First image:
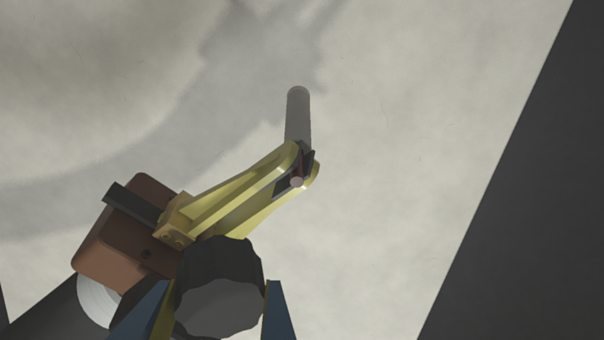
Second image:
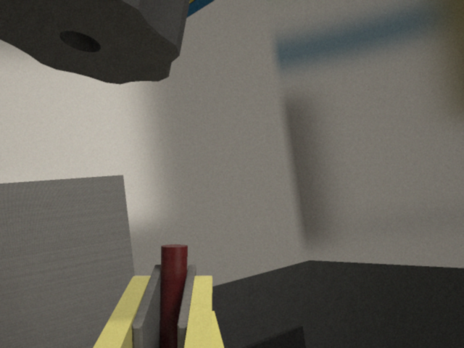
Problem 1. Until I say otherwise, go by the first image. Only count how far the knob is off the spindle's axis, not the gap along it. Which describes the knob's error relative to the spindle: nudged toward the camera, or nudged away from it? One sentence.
It's nudged away from the camera.
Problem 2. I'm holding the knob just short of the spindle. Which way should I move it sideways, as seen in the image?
Right.
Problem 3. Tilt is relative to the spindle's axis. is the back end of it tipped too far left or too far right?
right
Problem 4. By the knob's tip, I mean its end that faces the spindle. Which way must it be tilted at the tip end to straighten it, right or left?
right
